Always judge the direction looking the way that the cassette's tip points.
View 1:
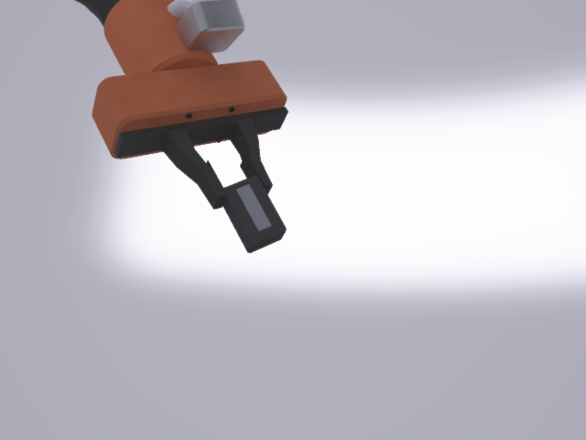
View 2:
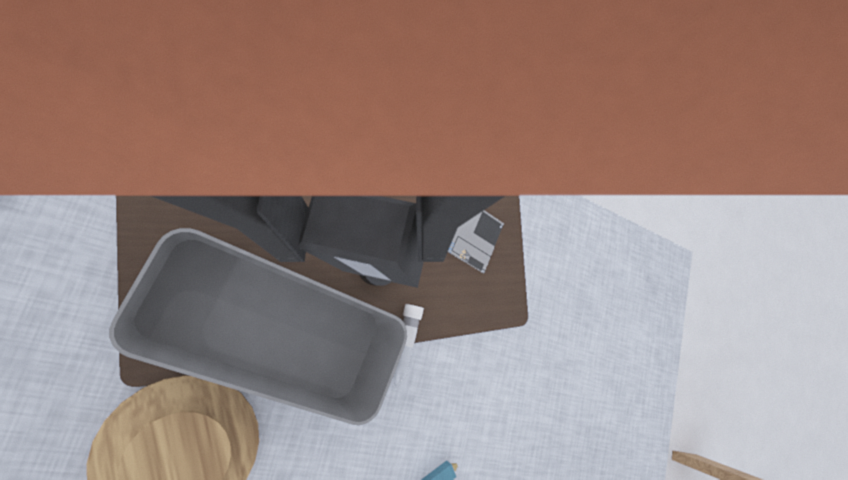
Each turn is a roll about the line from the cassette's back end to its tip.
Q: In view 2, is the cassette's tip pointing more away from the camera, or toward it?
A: Away
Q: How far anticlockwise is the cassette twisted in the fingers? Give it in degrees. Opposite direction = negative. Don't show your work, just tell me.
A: -12.9
